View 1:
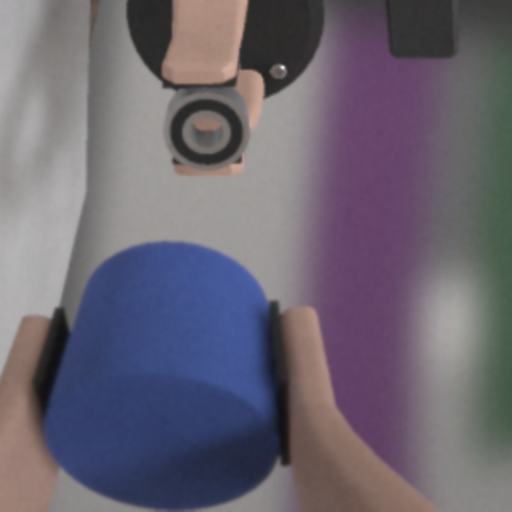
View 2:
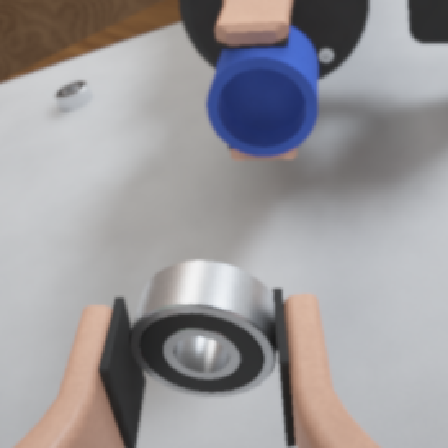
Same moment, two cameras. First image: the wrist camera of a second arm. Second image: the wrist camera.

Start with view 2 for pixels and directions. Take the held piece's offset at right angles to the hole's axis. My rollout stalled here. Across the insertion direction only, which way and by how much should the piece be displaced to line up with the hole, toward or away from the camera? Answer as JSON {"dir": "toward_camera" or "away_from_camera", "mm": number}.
{"dir": "away_from_camera", "mm": 1}

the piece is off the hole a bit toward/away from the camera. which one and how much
toward, 1 mm

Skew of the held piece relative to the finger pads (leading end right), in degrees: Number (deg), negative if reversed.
6

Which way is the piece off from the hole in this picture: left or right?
left

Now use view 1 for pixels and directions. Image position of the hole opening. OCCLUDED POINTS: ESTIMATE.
[174, 316]

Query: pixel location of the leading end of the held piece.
[206, 132]

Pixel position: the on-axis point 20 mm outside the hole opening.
[184, 238]

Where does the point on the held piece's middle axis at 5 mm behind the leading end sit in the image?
[207, 123]

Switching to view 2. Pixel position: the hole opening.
[261, 109]

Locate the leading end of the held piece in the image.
[209, 311]

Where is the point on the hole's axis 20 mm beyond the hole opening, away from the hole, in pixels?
[254, 154]

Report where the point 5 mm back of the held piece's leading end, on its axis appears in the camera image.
[204, 337]

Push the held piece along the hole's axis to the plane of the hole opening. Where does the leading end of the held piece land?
[251, 102]

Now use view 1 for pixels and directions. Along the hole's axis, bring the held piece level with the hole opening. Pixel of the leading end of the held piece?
[189, 327]

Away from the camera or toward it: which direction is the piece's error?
Away from the camera.

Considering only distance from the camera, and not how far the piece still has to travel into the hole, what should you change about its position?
Move it closer to the camera

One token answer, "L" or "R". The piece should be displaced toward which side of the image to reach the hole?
L
